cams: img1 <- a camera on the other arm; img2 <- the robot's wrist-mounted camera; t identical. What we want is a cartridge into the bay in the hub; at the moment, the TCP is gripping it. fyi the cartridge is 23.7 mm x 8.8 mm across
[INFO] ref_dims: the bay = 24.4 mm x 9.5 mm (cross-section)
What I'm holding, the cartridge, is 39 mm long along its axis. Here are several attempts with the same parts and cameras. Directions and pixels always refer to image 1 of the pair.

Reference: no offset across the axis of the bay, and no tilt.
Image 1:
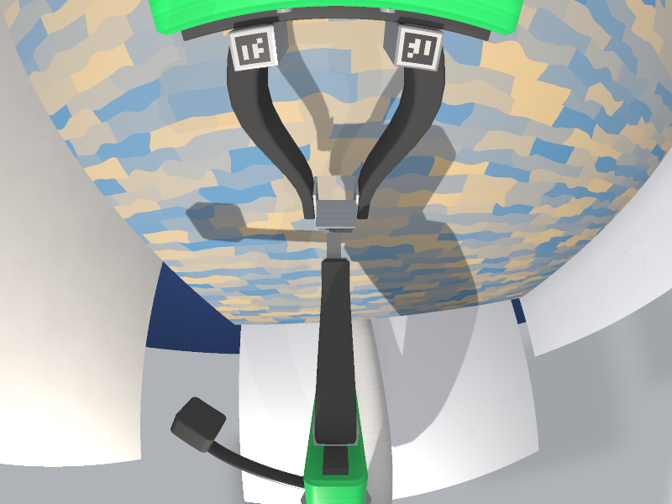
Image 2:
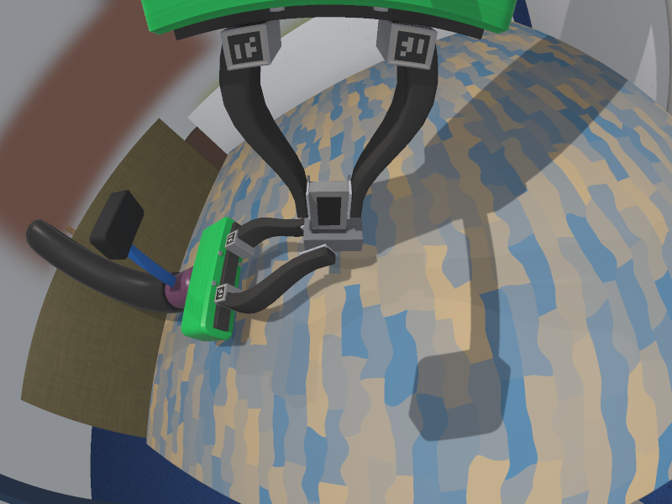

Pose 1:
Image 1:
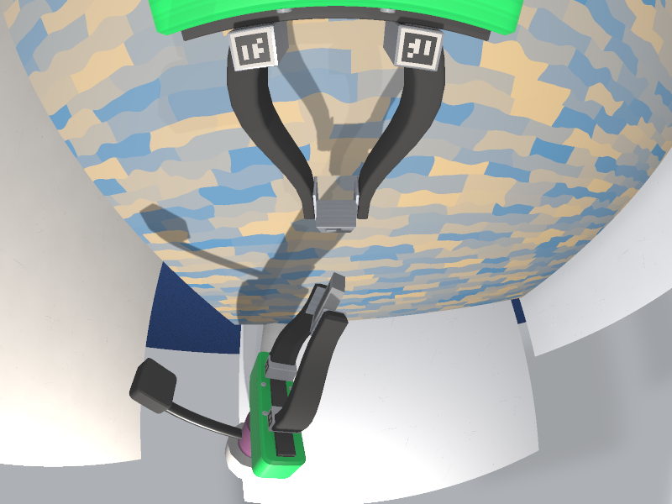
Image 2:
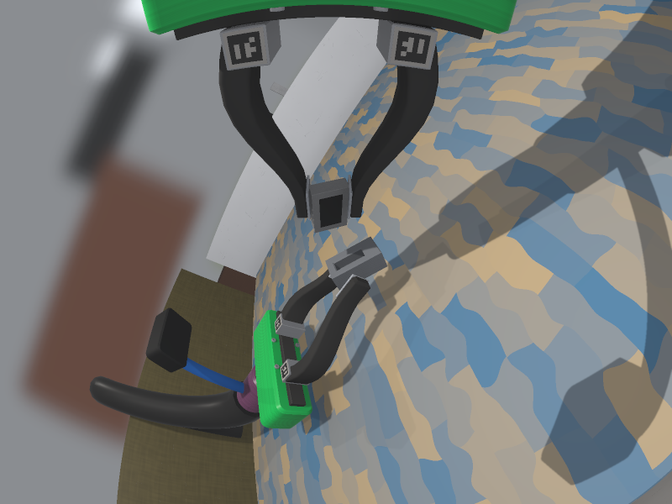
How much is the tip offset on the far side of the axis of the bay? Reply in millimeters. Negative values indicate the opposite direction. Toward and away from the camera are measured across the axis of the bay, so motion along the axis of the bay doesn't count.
-0.2
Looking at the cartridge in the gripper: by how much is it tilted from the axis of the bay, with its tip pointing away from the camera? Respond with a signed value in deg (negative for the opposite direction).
-19
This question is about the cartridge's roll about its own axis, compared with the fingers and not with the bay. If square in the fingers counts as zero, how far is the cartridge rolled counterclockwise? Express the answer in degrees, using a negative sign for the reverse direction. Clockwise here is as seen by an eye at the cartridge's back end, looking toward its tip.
17
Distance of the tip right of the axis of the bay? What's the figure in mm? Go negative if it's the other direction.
3.5
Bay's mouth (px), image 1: (333, 230)
